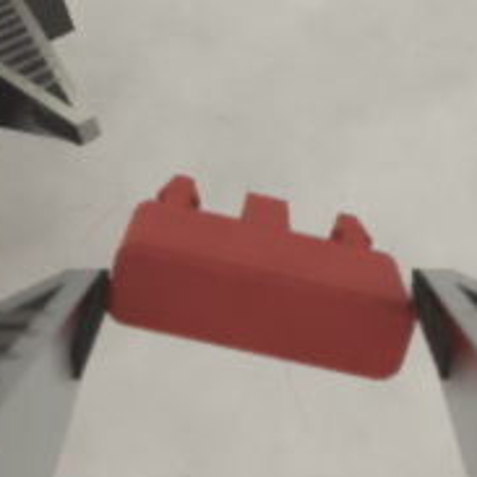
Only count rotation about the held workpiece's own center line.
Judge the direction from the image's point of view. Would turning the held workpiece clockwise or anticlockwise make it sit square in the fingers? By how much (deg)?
Anticlockwise, 14 degrees
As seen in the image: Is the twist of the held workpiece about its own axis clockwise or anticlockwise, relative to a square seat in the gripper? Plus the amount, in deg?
Clockwise, 14 degrees
